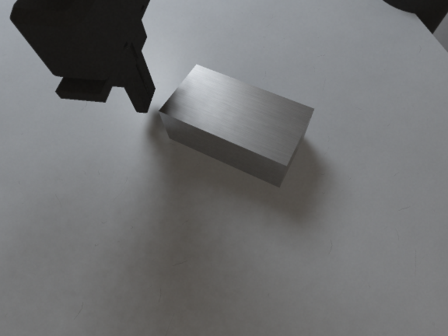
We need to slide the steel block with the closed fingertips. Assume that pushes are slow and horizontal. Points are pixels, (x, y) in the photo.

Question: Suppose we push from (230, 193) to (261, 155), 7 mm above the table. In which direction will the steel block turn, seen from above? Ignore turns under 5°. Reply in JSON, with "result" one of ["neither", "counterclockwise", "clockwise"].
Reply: {"result": "counterclockwise"}
